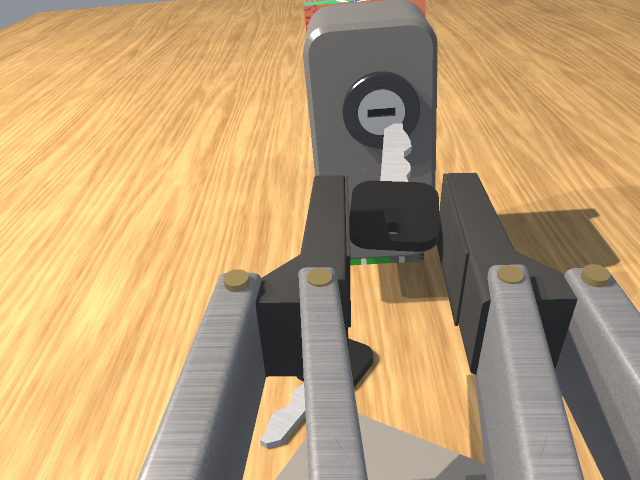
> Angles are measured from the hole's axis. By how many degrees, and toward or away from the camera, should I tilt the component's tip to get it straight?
12 degrees, away from the camera.
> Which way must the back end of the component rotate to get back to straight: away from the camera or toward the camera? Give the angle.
Toward the camera, 12°
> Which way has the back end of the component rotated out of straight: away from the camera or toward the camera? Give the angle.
Away from the camera, 12°
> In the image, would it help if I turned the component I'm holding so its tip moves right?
No
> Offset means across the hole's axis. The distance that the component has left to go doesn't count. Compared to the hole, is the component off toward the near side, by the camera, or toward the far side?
Toward the far side, 4 mm.
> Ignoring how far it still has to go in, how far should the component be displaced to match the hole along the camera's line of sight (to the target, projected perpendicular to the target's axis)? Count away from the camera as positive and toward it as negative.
-4 mm
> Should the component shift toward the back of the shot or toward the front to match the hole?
Toward the front
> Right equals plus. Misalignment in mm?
4 mm
